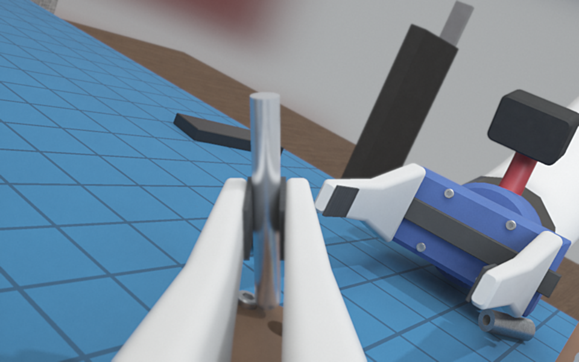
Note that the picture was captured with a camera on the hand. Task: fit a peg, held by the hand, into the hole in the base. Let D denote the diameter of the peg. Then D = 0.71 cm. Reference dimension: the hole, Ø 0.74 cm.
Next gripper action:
Tilt the peg's top 21° to the right and 11° further from the camera, pivoting on its lower end. Shift the peg 5 mm to the right and 4 mm nearer to the camera. Then slide it straight in.
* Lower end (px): (268, 308)
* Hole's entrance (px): (280, 329)
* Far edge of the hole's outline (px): (282, 323)
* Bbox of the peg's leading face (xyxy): [262, 305, 273, 312]
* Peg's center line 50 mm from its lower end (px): (265, 130)
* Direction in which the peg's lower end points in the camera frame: [0.00, 0.93, 0.36]
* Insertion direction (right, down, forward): [-0.39, 0.89, 0.24]
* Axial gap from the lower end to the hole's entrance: 2 mm
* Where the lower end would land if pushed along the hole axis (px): (265, 313)
